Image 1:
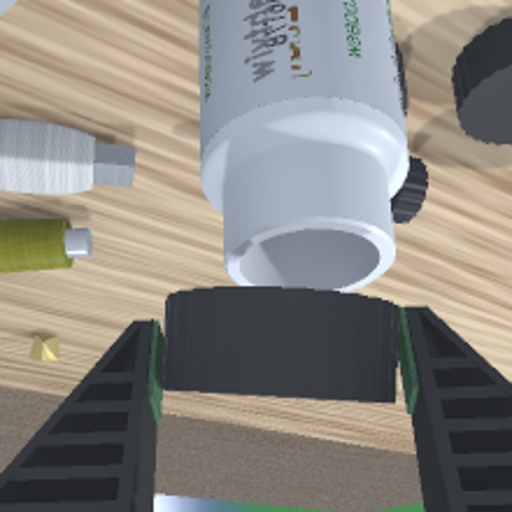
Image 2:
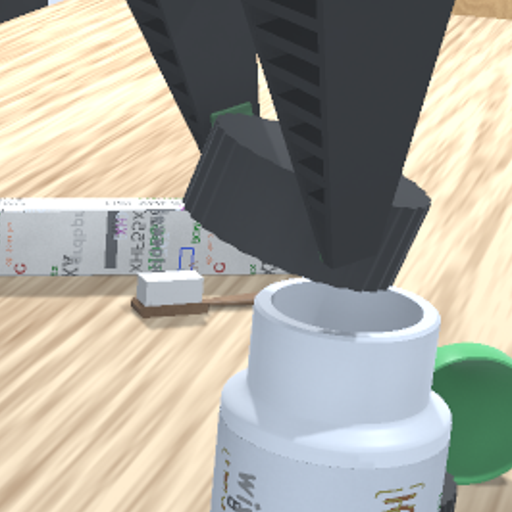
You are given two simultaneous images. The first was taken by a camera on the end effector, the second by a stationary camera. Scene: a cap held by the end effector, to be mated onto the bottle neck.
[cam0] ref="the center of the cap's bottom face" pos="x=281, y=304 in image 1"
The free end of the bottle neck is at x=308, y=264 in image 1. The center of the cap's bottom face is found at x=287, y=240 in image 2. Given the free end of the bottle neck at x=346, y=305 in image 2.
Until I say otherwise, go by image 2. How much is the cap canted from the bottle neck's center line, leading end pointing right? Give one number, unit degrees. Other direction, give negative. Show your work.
Leading end at x=287, y=240
10 mm back along its center line: x=309, y=189
If it were straight, that would be at x=292, y=186
The difference has a component of 17.3 px right
At about 5.82 px/mm, that's 17.3 / 5.82 = 3.0 mm
Its tail end leans asin(3.0 / 10) = 17° that way, so its leading end points left
Final answer: -17
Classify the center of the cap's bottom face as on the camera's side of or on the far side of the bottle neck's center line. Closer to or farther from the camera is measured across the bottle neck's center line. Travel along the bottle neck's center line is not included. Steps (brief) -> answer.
Image 2: leading end at x=287, y=240, bottle neck at x=346, y=305
Image 1: leading end at x=281, y=304, bottle neck at x=308, y=264
Let g be the gap along the axis, d the offset away from image 2's camera, and s the offset to the right in image 2
s ≈ -11.8 mm
In image 2 it looks 10.5 mm out along the axis: 0.94 g + 0.34 d + 0.01 s = 10.5
In image 1 it looks -5.2 mm across the axis (right is positive): 0.86 d - 0.51 s = -5.2
Solving: g = 16.0 mm, d = -13.0 mm
Final answer: camera's side
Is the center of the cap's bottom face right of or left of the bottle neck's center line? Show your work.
Leading end at x=287, y=240, bottle neck at x=346, y=305
Gap along the axis ≈ 15.9 mm
Pushed straight on, it lands at x=278, y=322
Its miss has a component of 65.8 px left
Scale that way ≈ 5.56 px/mm
Offset = 65.8 / 5.56 = 11.8 mm
Final answer: left
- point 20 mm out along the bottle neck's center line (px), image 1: x=315, y=358
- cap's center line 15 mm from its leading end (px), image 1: x=276, y=391
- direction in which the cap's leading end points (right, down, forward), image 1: [0.06, -1.00, 0.07]
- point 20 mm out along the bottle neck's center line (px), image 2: x=358, y=203
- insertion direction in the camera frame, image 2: [-0.02, 0.93, 0.37]
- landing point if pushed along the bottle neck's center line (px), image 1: x=277, y=224
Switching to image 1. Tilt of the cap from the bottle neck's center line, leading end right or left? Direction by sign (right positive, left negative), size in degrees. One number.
6
